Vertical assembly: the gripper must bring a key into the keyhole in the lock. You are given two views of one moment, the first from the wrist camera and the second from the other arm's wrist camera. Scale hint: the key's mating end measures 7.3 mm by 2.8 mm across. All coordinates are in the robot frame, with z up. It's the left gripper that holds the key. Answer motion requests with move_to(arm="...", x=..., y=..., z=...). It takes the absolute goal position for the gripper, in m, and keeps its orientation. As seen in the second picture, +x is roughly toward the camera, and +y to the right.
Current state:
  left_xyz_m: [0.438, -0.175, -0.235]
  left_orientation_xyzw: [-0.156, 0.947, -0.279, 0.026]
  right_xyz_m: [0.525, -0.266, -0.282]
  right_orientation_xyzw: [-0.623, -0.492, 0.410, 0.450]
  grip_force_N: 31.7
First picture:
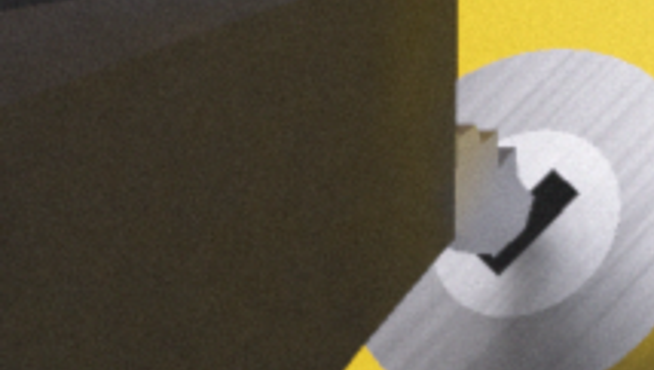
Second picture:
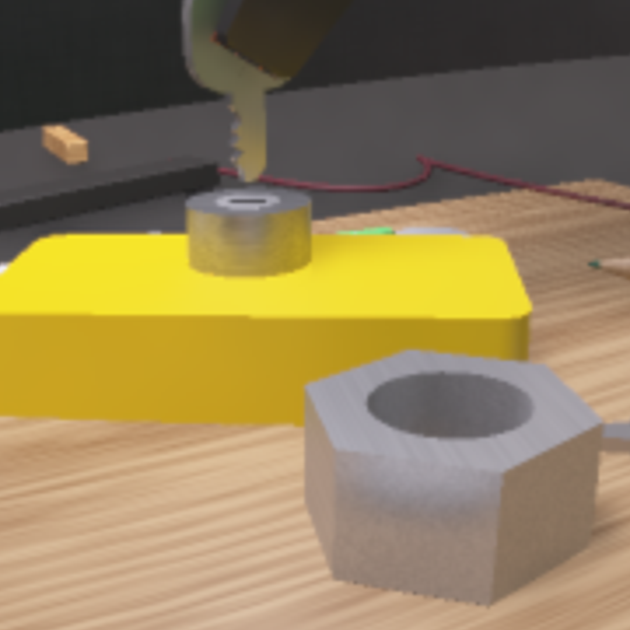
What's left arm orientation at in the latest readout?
[-0.156, 0.947, -0.279, 0.026]
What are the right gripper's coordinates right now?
[0.525, -0.266, -0.282]
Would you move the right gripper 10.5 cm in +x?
move_to(arm="right", x=0.630, y=-0.266, z=-0.282)
